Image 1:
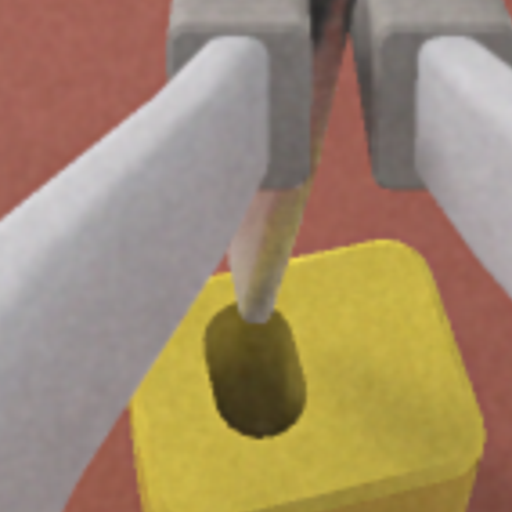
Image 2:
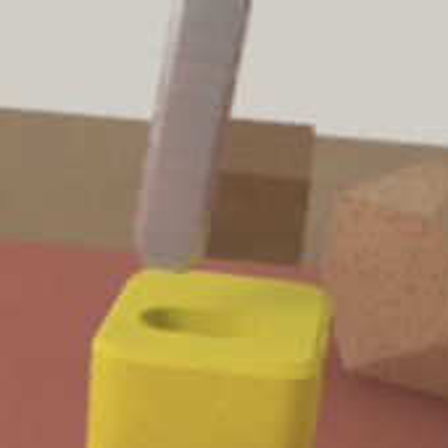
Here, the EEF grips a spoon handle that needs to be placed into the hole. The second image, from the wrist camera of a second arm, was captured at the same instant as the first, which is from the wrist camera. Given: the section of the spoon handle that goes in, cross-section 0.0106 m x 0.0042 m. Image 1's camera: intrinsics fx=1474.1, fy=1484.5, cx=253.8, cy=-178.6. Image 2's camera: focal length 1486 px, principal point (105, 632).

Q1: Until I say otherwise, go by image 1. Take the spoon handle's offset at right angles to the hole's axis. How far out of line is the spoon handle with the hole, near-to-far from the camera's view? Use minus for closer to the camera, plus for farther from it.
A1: +6.0 mm
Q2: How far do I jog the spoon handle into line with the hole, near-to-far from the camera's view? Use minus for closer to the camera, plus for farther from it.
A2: -6.0 mm
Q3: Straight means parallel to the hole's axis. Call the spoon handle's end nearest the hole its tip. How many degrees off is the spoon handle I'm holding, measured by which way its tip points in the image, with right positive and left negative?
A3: -7°
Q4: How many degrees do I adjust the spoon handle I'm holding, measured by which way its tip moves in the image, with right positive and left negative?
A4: 7°
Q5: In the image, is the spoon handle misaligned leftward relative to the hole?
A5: Yes
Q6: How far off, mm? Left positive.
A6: 1.1 mm
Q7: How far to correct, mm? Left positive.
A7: -1.1 mm
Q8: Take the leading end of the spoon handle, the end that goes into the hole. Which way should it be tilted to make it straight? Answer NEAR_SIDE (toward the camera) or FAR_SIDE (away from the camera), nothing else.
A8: NEAR_SIDE
